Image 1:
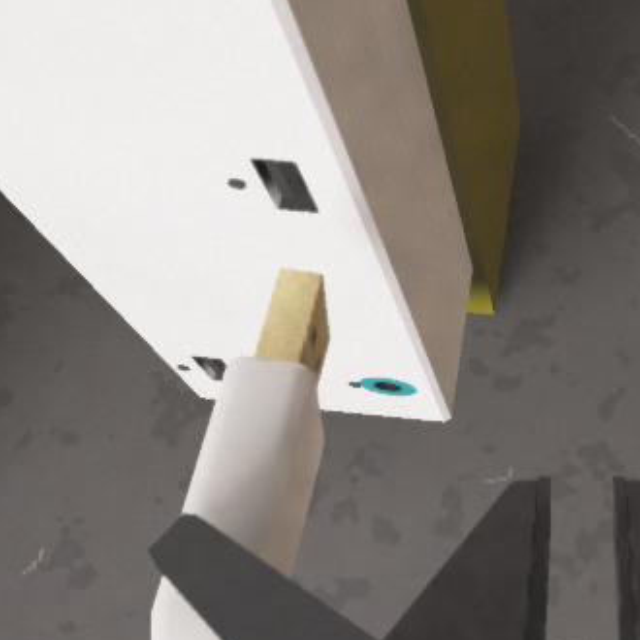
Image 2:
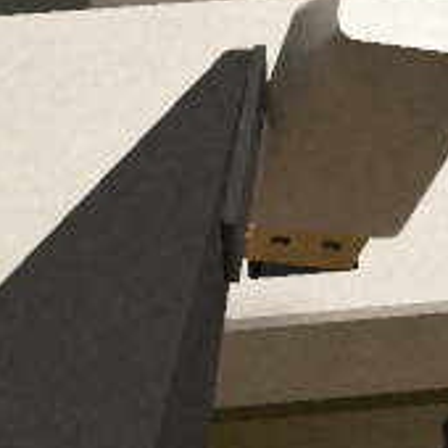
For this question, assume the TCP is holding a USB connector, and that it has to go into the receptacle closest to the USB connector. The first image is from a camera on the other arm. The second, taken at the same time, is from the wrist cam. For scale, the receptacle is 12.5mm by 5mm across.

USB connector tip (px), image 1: [306, 303]
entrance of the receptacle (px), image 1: [285, 186]
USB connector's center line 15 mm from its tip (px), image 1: [272, 426]
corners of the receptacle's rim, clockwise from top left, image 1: [248, 157], [295, 161], [320, 213], [276, 209]
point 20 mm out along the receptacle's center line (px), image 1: [251, 362]
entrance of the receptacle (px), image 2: [302, 253]
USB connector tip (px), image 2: [295, 245]
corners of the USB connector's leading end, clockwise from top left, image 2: [239, 219], [351, 231], [351, 271], [237, 259]
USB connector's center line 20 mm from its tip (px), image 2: [339, 156]
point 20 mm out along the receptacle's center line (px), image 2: [294, 176]
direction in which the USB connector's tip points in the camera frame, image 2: [-0.25, 0.58, 0.78]
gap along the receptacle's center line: 0.0128 m
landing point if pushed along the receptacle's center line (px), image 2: [300, 290]
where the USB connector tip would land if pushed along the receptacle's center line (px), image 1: [326, 192]
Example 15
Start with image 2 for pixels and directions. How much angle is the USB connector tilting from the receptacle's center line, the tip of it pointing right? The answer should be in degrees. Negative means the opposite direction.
-14
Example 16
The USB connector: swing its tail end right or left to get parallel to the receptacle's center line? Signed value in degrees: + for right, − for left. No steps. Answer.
-14
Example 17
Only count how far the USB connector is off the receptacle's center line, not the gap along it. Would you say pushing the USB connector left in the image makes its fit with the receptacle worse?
Yes
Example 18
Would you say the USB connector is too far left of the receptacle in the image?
Yes
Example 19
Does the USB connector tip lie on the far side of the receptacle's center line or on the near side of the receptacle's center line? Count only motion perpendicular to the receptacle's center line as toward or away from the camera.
near side
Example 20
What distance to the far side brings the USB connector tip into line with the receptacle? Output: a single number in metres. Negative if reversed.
0.0043
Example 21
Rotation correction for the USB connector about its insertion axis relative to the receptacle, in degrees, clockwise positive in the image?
-5
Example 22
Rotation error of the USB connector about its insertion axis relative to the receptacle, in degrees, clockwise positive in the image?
+5
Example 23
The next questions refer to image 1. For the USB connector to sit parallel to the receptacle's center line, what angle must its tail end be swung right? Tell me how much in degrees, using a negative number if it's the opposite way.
4
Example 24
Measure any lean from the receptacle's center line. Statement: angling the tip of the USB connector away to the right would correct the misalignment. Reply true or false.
false
